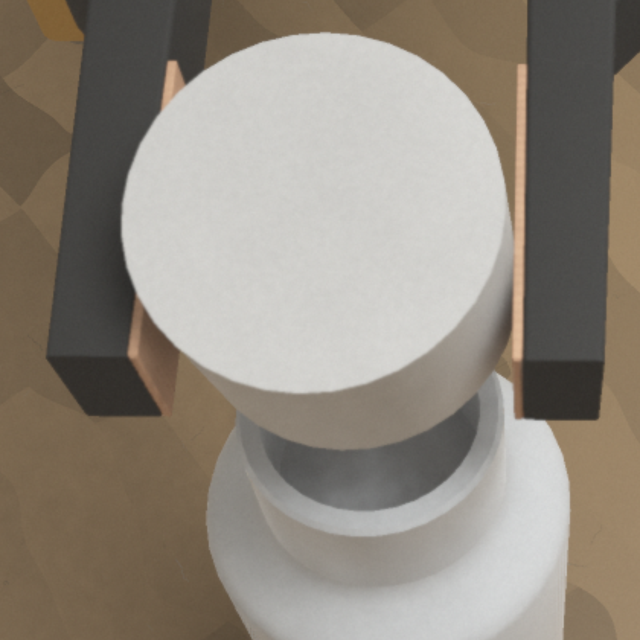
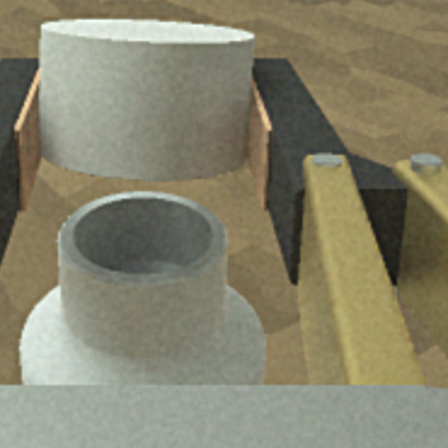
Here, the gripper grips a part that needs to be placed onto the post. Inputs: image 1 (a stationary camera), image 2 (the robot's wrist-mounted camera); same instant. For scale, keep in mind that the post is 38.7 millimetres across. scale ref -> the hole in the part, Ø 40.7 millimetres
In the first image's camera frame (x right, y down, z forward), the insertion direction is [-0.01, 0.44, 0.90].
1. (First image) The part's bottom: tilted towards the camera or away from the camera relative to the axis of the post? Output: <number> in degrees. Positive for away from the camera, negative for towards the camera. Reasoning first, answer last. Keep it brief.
Bottom at (353, 289)
20 mm back along its center line: (322, 228)
If it were straight, that would be at (333, 192)
The difference has a component of 29.6 px towards the camera
At about 6.91 px/mm, that's 29.6 / 6.91 = 4.3 mm
Its upper end leans asin(4.3 / 20) = 12° that way, so its bottom points away from the camera
=> 12

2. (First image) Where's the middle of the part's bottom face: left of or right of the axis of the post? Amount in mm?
1.3 mm right

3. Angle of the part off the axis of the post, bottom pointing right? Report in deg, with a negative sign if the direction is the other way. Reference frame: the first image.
6

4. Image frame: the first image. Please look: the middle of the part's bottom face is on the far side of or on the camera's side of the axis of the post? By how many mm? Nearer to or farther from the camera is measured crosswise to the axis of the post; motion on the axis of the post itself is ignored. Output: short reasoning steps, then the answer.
The first image: bottom at (353, 289), post at (369, 411)
The second image: bottom at (142, 152), post at (142, 232)
Let g be the gap along the axis, d the offset away from the first image's camera, and s the offset to the right in the first image
s ≈ 1.3 mm
In the first image it looks 16.0 mm out along the axis: 0.5 g + 0.87 d - 0.01 s = 16.0
In the second image it looks 16.6 mm out along the axis: 0.84 g - 0.53 d - 0.13 s = 16.6
Solving: g = 23.2 mm, d = 5.1 mm
=> 5.1 mm to the far side
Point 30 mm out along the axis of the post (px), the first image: (344, 293)
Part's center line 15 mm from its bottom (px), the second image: (145, 82)
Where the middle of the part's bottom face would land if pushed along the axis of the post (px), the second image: (142, 245)
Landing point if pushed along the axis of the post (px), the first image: (371, 379)
